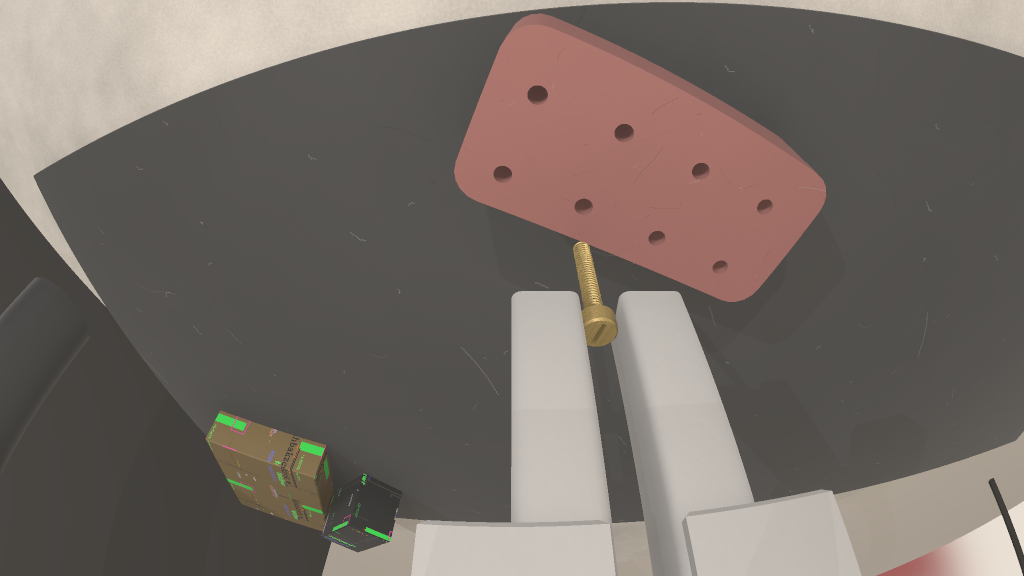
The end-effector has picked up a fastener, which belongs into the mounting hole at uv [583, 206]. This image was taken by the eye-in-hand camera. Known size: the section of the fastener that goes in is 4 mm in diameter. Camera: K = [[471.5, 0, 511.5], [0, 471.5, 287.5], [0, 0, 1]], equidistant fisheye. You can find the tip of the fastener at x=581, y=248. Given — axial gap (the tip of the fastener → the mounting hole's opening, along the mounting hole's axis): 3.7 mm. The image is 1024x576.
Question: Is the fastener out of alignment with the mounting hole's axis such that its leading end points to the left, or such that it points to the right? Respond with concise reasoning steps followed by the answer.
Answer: Leading end at x=581, y=248
20 mm back along its center line: x=592, y=304
If it were straight, that would be at x=584, y=303
The difference has a component of 7.9 px to the right
At about 4.98 px/mm, that's 7.9 / 4.98 = 1.6 mm
Its tail end leans asin(1.6 / 20) = 5° that way, so its leading end points to the left
So: Left
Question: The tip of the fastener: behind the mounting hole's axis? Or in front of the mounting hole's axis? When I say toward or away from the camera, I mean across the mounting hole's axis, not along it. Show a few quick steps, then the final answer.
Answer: Leading end at x=581, y=248, mounting hole at x=583, y=206
Gap along the axis ≈ 3.7 mm
Pushed straight in, it lands at x=580, y=239
Its miss has a component of 32.5 px away from the viewer
Scale that way ≈ 3.65 px/mm
Offset = 32.5 / 3.65 = 8.9 mm
So: Behind
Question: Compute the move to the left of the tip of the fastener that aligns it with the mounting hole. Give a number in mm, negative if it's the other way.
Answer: -1.4
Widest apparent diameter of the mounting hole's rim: 18 px
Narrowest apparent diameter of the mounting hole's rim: 16 px
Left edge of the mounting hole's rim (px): x=574, y=207
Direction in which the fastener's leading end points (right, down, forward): [0.00, -0.63, 0.78]
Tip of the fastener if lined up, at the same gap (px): x=584, y=214
